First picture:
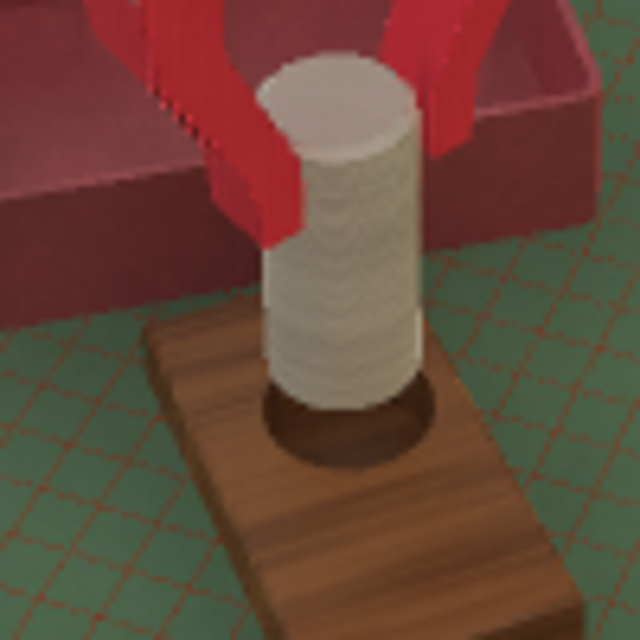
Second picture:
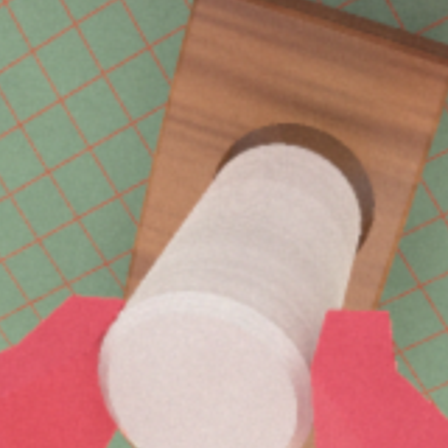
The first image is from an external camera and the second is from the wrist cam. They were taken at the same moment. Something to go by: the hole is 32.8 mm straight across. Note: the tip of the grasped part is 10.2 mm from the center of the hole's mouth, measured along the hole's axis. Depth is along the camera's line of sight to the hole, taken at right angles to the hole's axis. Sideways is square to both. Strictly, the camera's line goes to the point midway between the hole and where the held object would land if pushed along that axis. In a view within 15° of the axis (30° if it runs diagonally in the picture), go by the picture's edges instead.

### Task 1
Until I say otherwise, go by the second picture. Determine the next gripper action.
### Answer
Shift the grasped part 1.5 mm to the far side. Then slide it straight in.
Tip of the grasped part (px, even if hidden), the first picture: [344, 362]
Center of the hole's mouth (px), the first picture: [349, 406]
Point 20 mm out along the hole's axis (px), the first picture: [346, 330]
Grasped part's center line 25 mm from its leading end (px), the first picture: [340, 265]
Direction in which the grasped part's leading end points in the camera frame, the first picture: [-0.01, 0.77, 0.63]
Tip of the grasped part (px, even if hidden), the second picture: [284, 214]
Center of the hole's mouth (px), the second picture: [291, 203]
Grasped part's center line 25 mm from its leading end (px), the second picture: [259, 270]
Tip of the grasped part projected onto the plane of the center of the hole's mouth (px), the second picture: [293, 196]
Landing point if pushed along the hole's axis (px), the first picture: [346, 400]

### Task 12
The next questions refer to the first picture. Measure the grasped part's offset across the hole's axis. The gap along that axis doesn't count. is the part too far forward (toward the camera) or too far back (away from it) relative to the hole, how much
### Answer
too far back, 1.5 mm

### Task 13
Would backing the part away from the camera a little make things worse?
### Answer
Yes
